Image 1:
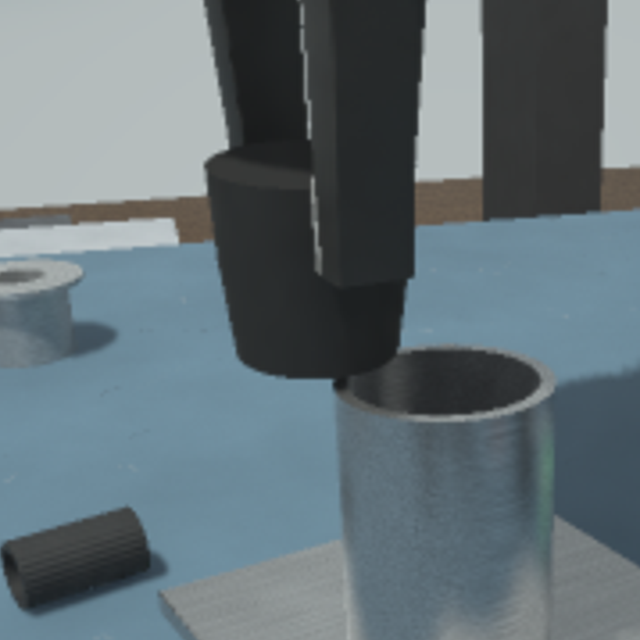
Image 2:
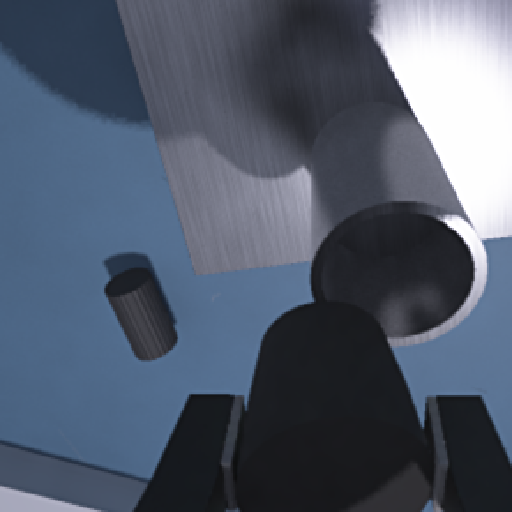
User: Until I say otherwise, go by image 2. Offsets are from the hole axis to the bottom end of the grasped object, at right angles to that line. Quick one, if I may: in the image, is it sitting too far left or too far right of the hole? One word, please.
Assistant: left

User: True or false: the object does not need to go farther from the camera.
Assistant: True

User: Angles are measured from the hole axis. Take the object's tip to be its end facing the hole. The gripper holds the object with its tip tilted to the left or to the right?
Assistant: The tip is tilted to the left.

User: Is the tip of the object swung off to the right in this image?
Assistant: No.

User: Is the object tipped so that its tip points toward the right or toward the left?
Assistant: Its tip points toward the left.
